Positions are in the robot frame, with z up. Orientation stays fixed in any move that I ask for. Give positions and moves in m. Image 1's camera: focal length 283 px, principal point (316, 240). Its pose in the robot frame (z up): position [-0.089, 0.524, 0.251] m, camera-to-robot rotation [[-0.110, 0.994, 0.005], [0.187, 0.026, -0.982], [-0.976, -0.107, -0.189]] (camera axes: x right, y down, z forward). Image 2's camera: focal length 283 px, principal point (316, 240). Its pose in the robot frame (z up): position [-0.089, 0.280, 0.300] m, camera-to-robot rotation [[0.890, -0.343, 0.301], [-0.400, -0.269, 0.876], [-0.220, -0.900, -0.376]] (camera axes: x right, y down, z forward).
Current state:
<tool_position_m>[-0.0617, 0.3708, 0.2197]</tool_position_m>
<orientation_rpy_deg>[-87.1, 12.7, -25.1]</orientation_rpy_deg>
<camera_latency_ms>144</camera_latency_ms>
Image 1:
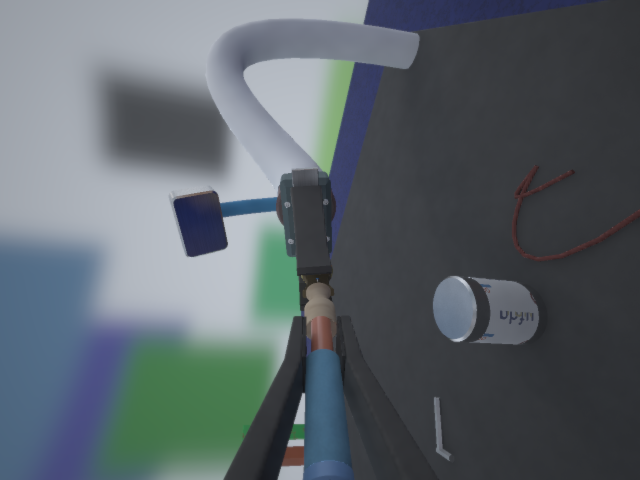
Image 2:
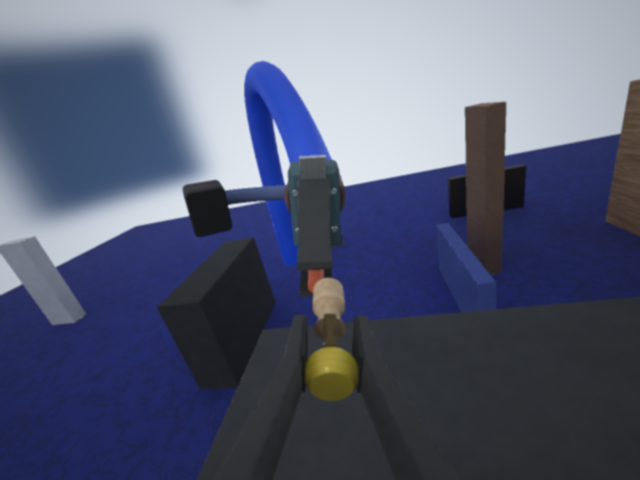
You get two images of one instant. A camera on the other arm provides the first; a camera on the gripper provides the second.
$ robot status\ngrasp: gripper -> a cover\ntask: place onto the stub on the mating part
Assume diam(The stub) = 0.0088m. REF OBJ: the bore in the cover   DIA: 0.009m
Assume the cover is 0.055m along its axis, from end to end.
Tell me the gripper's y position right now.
0.3708 m
